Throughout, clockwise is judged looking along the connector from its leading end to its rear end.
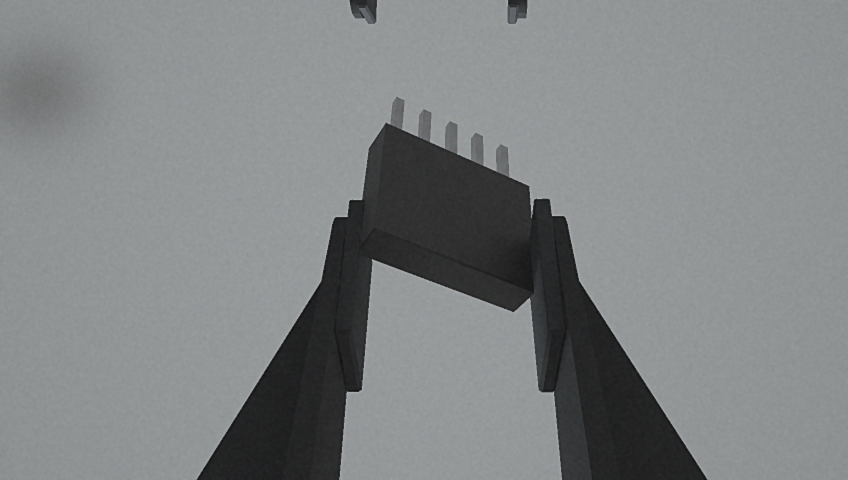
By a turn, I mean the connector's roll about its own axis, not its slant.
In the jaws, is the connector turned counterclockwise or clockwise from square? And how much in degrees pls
Counterclockwise, 30.1 deg
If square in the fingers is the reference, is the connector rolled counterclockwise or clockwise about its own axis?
Counterclockwise
